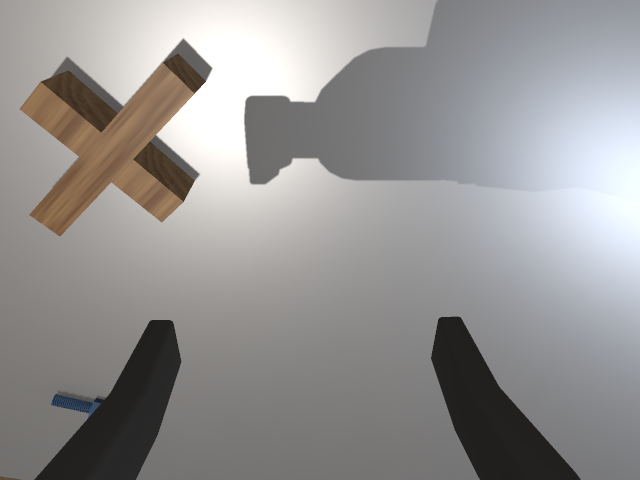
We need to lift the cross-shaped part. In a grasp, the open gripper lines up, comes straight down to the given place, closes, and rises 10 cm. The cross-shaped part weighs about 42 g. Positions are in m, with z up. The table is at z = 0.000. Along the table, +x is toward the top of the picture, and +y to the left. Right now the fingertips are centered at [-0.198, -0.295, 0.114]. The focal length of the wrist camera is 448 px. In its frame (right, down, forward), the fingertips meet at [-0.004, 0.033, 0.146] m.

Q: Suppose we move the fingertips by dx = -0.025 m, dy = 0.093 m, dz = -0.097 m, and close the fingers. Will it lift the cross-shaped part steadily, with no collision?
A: No

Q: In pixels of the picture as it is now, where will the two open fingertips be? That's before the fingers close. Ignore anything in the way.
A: [53, 253] and [212, 251]
